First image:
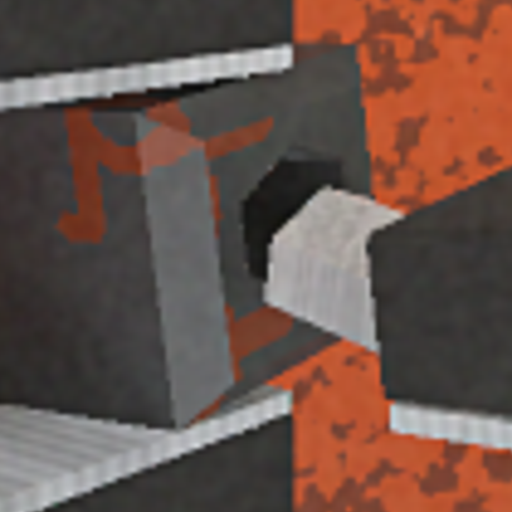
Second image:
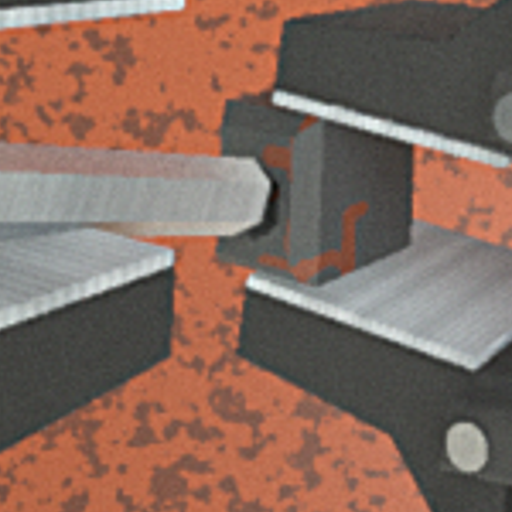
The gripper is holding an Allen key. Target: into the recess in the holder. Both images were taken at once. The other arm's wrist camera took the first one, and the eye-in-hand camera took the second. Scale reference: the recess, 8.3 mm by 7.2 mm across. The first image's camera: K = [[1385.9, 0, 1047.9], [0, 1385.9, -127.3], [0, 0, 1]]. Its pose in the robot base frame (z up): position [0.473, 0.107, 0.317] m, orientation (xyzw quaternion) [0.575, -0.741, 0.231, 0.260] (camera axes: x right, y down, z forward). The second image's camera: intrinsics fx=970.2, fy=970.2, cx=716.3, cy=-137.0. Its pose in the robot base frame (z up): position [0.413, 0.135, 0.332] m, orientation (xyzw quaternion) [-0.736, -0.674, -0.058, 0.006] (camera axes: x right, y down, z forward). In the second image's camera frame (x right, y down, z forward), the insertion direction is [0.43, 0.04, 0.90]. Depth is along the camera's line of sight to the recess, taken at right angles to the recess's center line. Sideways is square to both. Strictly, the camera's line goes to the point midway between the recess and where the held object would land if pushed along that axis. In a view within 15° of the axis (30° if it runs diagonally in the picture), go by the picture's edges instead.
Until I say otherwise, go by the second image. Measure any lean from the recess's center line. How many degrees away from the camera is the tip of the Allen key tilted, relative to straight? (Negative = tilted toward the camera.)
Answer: 6°
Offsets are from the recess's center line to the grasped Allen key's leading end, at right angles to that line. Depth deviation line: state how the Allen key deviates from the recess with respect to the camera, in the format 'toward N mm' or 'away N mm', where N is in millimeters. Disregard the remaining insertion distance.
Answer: toward 1.5 mm
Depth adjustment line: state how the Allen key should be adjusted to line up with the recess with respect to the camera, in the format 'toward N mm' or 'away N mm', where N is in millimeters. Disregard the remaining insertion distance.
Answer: away 1.5 mm
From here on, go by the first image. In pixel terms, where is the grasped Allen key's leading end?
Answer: (310, 245)
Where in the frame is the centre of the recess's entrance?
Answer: (300, 217)
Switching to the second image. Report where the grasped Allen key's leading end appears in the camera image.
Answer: (246, 196)
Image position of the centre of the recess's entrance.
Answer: (253, 200)
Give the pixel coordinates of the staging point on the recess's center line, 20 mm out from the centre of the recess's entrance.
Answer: (59, 262)
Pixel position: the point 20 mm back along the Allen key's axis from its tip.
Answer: (60, 192)
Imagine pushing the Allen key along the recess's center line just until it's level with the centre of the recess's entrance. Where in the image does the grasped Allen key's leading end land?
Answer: (261, 192)
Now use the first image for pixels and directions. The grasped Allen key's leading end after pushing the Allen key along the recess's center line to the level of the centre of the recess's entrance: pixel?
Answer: (286, 243)
